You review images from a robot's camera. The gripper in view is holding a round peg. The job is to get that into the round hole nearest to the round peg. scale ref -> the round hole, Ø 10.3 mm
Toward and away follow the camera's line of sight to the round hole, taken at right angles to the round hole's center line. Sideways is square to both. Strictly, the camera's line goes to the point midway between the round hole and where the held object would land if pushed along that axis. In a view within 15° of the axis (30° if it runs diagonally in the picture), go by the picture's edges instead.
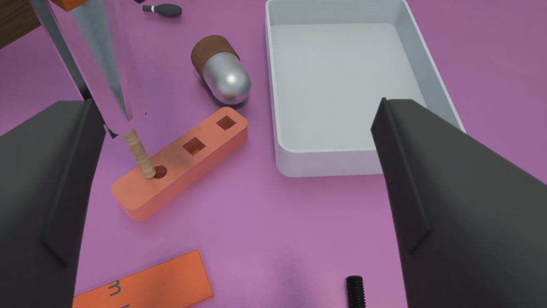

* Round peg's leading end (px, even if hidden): [150, 174]
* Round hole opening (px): [158, 171]
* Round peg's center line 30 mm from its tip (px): [134, 143]
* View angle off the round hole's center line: 36°
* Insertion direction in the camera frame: [-0.02, 0.58, 0.81]
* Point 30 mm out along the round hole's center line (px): [148, 143]
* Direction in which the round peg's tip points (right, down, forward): [0.08, 0.64, 0.76]
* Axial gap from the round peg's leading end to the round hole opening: 2 mm
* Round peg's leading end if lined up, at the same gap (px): [158, 170]
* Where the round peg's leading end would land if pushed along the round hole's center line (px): [150, 175]
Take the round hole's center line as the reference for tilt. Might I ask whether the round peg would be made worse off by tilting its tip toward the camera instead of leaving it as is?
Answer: Yes
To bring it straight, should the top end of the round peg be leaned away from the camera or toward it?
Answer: Lean it 7 degrees toward the camera.
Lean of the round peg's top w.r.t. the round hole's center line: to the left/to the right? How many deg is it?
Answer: Left, 3°
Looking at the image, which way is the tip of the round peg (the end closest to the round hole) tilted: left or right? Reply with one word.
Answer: right
